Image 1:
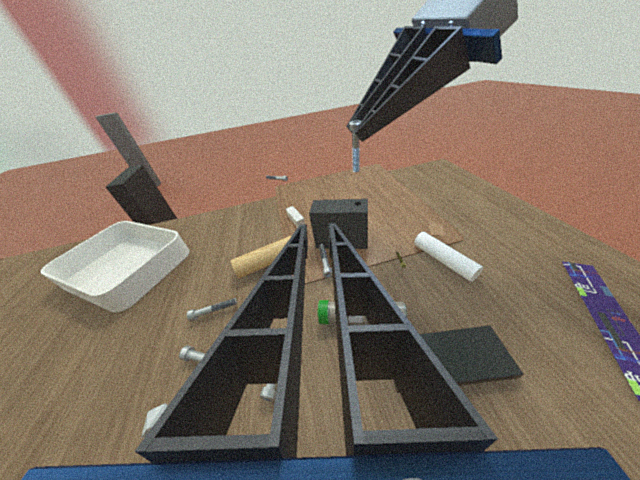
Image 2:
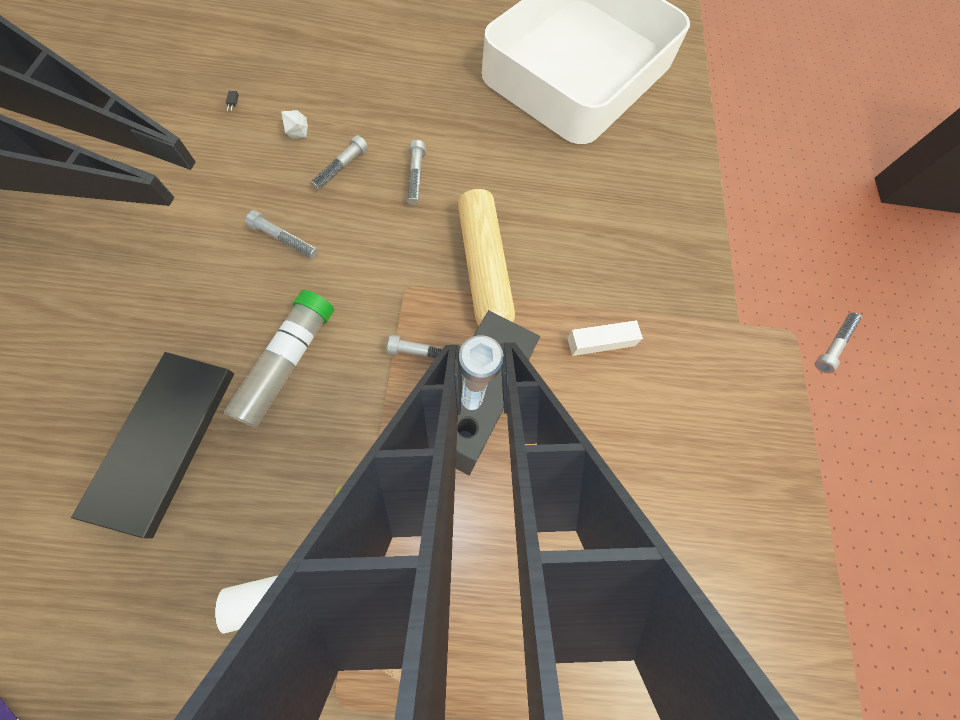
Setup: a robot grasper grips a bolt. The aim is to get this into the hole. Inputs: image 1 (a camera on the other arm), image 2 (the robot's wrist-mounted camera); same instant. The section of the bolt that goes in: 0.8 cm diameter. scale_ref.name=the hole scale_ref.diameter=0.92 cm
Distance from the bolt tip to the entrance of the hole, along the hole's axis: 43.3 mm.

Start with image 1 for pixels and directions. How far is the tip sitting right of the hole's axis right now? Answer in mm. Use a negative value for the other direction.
-1.2

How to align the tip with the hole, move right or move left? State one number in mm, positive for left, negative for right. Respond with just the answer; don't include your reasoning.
-1.2

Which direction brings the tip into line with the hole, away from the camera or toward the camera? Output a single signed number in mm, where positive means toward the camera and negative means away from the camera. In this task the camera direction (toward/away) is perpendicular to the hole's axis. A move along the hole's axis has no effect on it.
-0.6

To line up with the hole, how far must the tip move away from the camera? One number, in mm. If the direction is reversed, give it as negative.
0.6

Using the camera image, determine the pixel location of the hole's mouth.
(358, 203)

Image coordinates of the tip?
(356, 170)

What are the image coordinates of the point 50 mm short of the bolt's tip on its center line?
(355, 123)

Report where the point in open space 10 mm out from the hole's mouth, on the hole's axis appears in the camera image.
(357, 196)

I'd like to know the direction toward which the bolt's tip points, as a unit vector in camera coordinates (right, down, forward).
[0.11, 0.78, 0.62]

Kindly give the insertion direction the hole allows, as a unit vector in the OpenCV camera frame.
[0.12, 0.77, 0.62]

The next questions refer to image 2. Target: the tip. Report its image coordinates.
(471, 400)

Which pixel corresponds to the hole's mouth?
(467, 427)

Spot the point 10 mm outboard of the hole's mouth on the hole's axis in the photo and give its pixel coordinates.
(468, 422)

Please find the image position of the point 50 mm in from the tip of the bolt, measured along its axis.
(481, 356)

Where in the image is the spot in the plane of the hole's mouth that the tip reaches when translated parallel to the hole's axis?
(467, 424)

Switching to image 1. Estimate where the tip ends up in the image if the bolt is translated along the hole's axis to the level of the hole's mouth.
(357, 203)
